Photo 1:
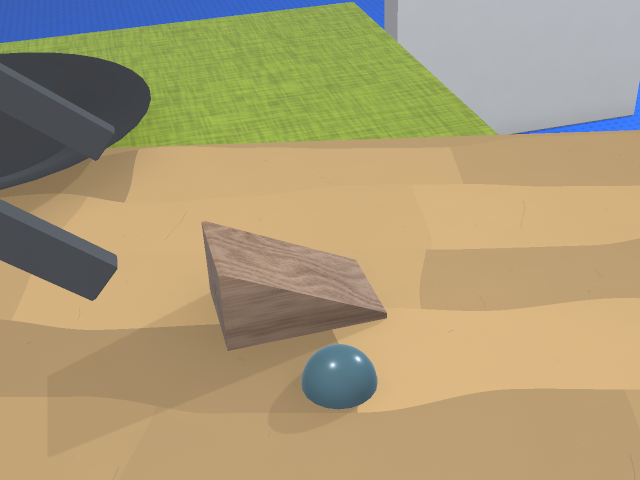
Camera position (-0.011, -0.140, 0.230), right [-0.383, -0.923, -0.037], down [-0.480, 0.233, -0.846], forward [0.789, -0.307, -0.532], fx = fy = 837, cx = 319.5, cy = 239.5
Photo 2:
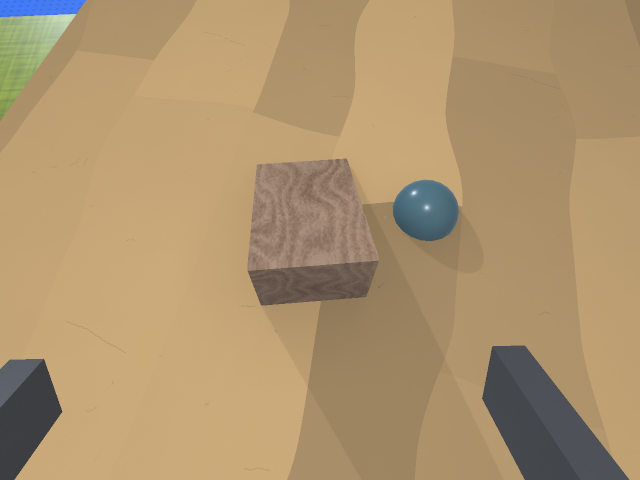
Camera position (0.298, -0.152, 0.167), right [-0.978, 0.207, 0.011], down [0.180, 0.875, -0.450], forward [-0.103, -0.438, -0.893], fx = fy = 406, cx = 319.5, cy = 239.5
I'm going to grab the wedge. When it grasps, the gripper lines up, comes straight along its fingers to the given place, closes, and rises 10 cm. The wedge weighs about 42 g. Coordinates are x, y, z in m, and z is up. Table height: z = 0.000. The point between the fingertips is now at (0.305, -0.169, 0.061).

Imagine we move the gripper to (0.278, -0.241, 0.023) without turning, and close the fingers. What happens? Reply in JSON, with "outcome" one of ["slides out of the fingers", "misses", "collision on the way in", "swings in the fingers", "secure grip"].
{"outcome": "secure grip"}

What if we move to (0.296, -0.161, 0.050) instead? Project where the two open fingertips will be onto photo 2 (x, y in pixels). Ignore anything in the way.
(110, 412) and (510, 399)

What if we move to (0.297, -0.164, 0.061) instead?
(87, 396) and (522, 383)

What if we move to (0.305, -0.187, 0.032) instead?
(110, 338) and (432, 329)

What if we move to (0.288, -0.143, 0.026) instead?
(175, 476) and (528, 464)
